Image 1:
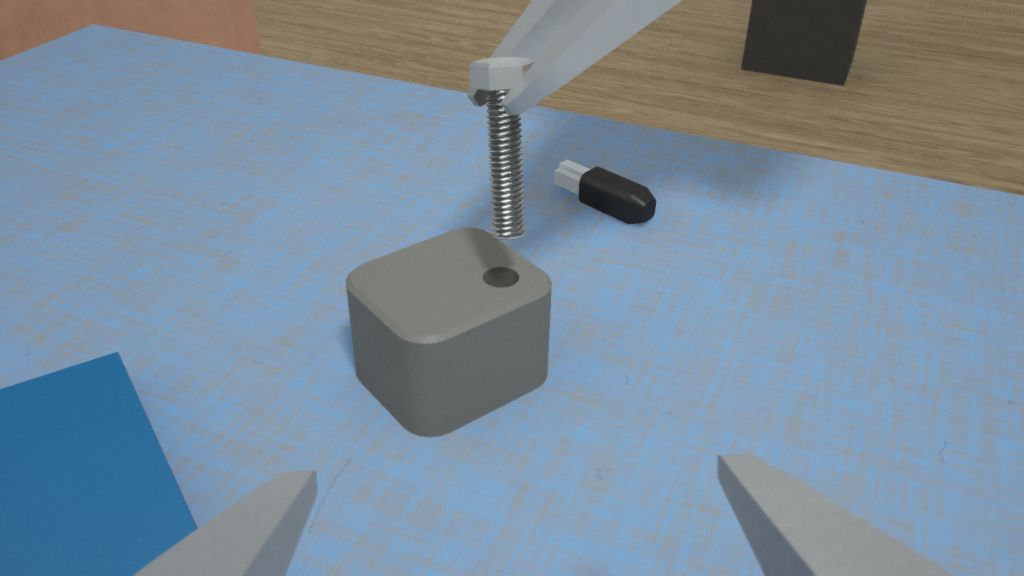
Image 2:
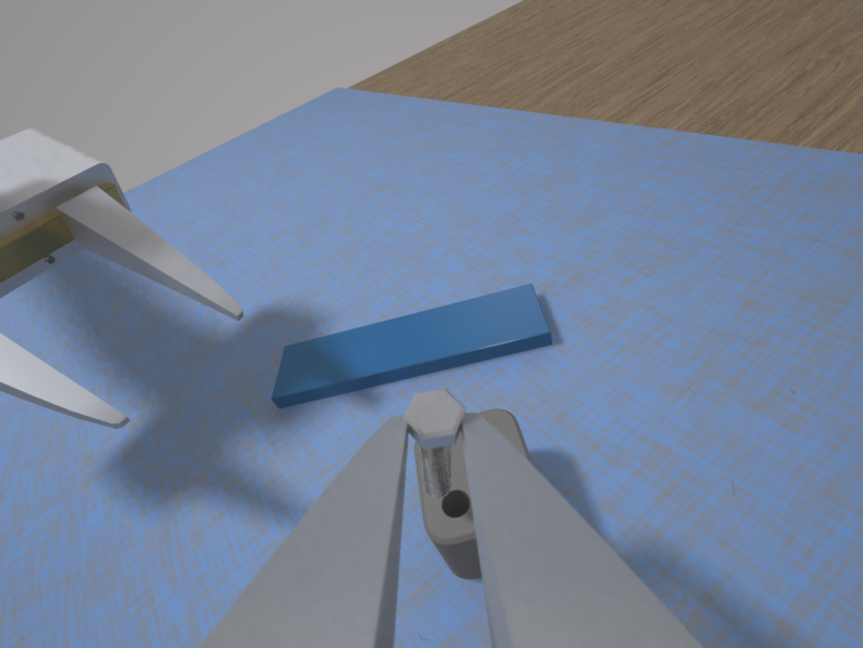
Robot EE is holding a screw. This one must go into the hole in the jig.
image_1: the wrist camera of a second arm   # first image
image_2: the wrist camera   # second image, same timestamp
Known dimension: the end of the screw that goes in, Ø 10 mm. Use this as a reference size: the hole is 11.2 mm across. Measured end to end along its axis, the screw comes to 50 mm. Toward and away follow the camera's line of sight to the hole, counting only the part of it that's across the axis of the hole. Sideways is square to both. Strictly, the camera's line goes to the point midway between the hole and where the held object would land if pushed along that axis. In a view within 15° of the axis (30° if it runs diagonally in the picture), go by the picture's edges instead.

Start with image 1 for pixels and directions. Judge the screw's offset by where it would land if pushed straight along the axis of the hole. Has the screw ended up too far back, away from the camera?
No
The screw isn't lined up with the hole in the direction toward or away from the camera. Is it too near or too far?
Too near
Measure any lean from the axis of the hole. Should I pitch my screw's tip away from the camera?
Yes.
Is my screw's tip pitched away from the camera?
No.
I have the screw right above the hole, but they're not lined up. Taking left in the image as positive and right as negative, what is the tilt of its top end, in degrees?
2.8°
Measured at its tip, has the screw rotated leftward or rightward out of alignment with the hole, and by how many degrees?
Rightward, 2.8°
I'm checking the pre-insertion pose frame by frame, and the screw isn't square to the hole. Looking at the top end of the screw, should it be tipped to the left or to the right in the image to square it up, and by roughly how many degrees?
To the right, about 2.8°
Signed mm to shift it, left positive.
2.2 mm
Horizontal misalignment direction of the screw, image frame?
right
